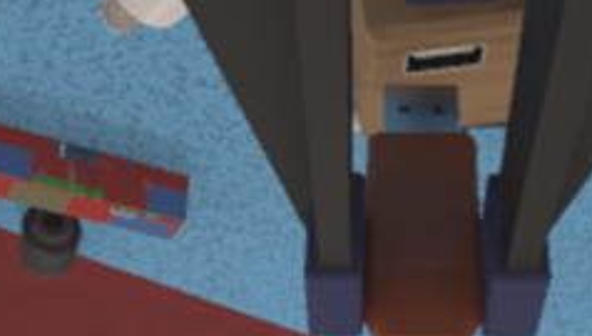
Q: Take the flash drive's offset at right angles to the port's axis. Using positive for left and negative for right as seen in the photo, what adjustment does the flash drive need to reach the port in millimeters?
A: -4.9 mm
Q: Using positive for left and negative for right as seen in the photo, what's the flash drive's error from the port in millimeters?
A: +4.9 mm
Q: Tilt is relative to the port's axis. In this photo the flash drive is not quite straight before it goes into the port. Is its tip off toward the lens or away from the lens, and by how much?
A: Away from the lens, 15°
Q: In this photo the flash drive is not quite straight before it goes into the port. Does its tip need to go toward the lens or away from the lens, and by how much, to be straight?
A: Toward the lens, 15°
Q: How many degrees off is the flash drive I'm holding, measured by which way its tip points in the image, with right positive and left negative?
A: 7°
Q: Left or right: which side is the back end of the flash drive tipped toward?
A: Left
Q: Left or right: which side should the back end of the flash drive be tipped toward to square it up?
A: Right
